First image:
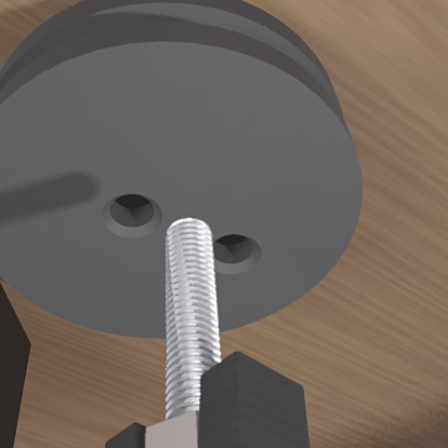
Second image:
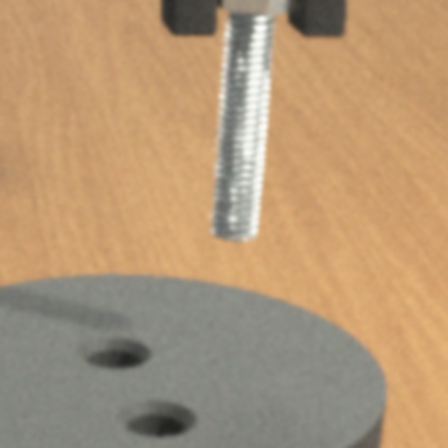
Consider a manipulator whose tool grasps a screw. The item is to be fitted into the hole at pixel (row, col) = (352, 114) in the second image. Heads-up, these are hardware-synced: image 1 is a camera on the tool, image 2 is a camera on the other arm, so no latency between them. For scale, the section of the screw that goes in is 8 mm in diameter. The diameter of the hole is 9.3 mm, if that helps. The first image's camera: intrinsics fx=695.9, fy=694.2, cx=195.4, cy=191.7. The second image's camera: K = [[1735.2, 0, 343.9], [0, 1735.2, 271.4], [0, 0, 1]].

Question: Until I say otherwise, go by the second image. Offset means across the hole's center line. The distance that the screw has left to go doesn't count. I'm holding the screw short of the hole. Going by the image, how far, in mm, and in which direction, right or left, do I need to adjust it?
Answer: 18.5 mm, left

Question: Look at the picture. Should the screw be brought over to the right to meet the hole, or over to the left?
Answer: left

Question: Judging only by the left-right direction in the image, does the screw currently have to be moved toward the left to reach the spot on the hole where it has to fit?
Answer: Yes

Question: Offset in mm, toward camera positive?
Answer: -3.9 mm

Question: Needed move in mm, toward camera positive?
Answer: 3.9 mm

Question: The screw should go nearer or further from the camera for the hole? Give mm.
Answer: Nearer, 3.9 mm.
